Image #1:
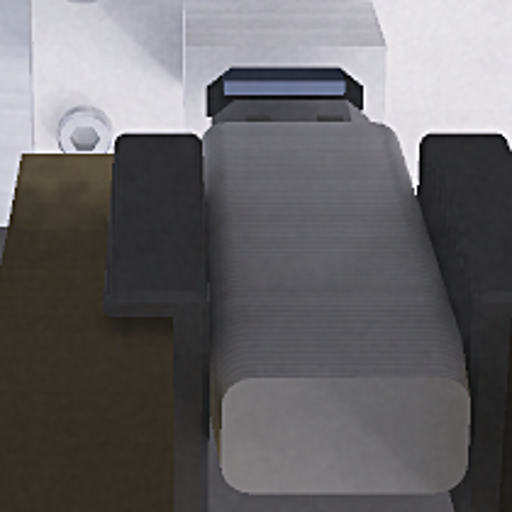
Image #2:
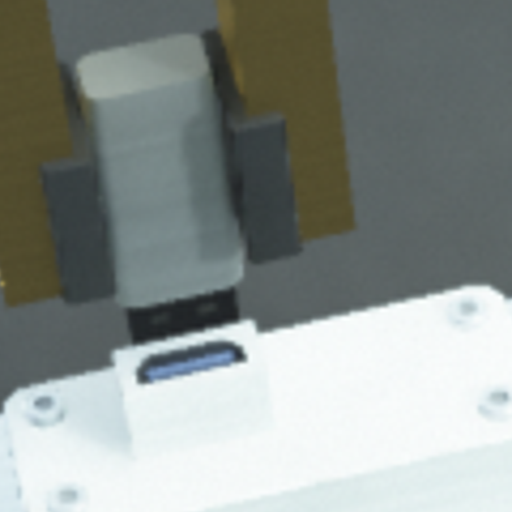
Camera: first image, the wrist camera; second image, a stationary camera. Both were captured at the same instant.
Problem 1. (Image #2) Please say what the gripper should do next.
It's lined up and straight, so slide it straight in.

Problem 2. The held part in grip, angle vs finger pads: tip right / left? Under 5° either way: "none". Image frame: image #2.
none
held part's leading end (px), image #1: (290, 121)
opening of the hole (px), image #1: (284, 92)
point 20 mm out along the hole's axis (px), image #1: (302, 195)
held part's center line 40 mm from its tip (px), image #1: (336, 387)
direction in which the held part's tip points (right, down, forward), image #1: [0.00, -0.28, 0.96]
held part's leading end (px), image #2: (183, 324)
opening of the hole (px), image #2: (189, 360)
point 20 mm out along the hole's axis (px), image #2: (172, 251)
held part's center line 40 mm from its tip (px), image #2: (147, 96)
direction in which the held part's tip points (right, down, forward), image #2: [0.10, 0.74, 0.66]
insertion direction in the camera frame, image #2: [0.10, 0.74, 0.66]
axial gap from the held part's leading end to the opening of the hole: 7 mm
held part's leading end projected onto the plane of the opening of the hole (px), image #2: (189, 359)
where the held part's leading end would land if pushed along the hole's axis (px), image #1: (284, 91)
